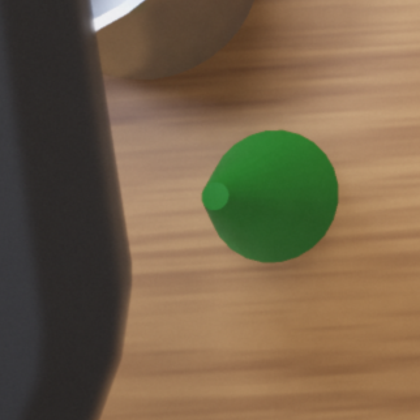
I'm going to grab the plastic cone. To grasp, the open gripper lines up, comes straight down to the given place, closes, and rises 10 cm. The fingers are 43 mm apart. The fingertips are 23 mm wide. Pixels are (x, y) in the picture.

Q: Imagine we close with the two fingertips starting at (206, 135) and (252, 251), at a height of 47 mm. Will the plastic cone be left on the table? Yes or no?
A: No
